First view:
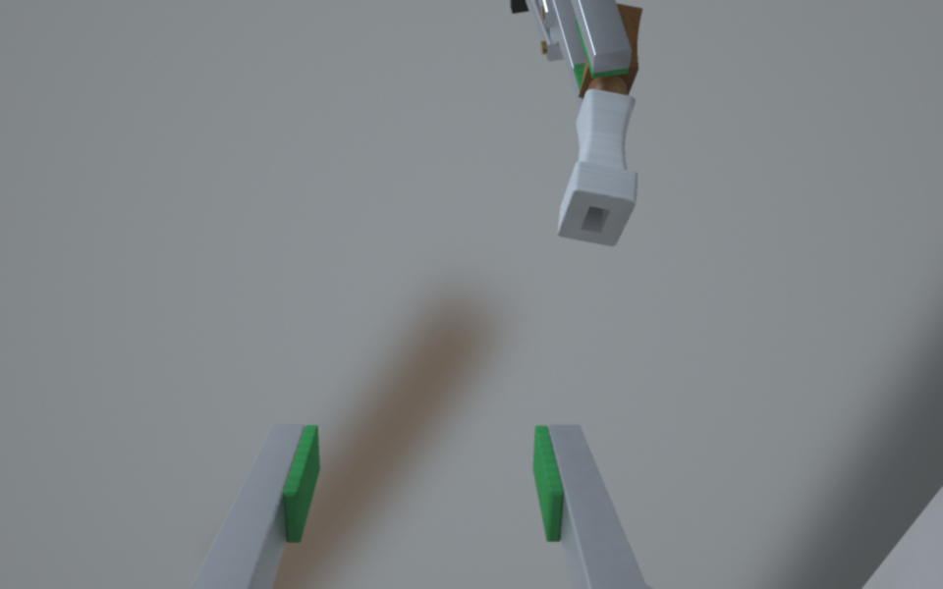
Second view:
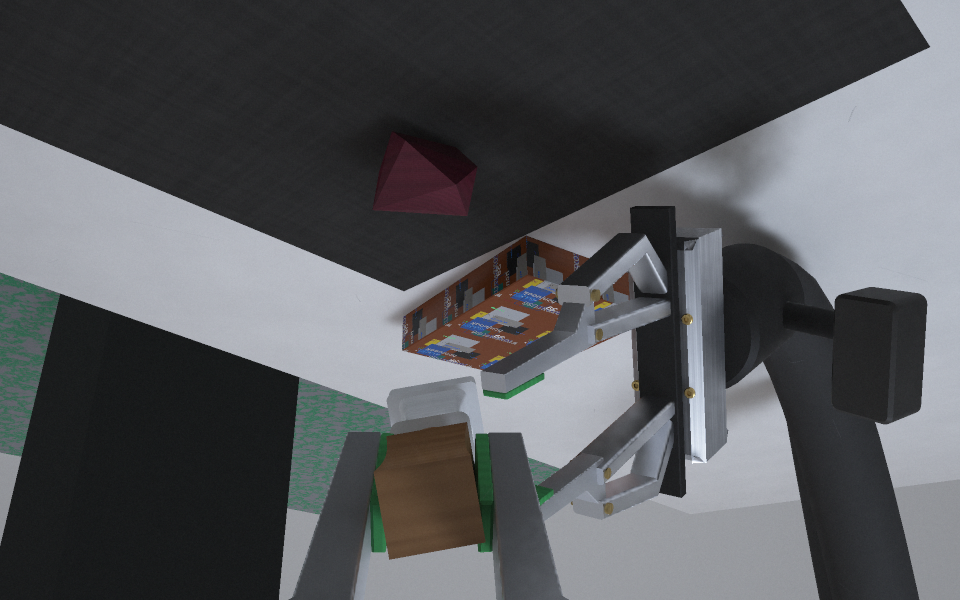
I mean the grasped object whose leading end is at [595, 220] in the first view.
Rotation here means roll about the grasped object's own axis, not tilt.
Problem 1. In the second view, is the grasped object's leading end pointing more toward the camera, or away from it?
away
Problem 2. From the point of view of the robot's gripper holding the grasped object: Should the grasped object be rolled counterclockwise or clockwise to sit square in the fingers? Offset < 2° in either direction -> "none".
clockwise
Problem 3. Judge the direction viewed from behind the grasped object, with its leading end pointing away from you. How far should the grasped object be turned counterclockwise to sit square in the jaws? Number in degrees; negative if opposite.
-10
